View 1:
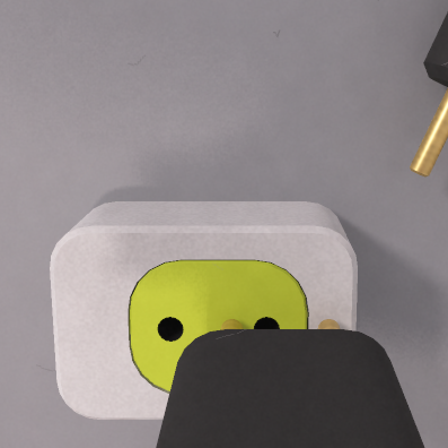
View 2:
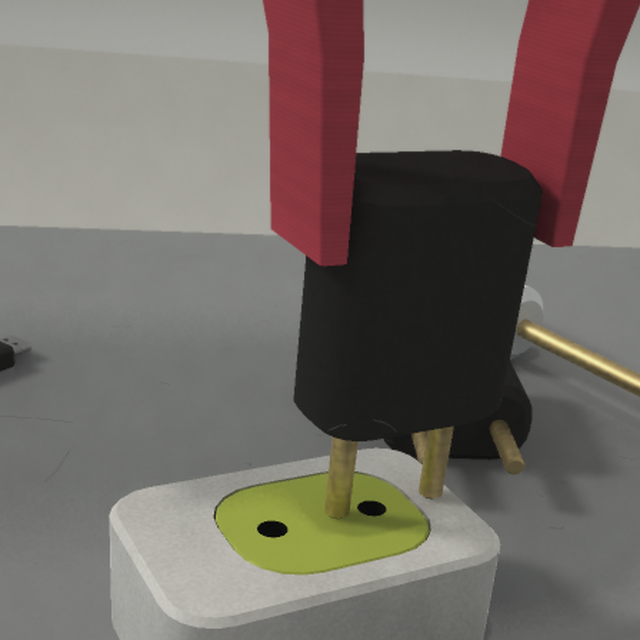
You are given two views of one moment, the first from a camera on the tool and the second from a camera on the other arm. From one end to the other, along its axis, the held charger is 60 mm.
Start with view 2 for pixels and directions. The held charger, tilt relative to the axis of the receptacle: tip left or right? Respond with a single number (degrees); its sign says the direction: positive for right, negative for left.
-1.1
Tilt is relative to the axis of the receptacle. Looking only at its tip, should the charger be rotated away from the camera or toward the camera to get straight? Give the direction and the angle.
Toward the camera, 1.9°
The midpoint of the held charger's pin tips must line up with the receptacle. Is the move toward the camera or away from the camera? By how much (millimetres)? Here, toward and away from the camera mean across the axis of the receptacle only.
6.6 mm toward
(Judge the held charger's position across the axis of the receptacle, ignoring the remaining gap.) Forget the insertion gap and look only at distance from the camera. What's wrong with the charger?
Too far from the camera.
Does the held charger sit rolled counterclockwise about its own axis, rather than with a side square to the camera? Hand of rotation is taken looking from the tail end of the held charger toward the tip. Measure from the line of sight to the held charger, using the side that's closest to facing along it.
yes
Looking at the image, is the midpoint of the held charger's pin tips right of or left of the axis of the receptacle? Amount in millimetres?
10.2 mm right
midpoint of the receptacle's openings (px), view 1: [218, 329]
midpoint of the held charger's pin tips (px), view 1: [280, 328]
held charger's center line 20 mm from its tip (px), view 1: [283, 381]
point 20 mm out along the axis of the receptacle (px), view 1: [211, 378]
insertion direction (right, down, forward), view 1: [0.00, -0.19, 0.98]
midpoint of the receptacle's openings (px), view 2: [323, 518]
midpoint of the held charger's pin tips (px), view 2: [384, 503]
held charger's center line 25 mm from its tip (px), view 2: [402, 377]
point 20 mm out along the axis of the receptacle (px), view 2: [332, 414]
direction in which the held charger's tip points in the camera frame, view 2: [-0.12, 0.86, 0.50]
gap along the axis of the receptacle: 0.2 mm
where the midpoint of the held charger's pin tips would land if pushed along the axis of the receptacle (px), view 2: [384, 504]
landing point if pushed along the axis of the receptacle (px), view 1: [280, 327]
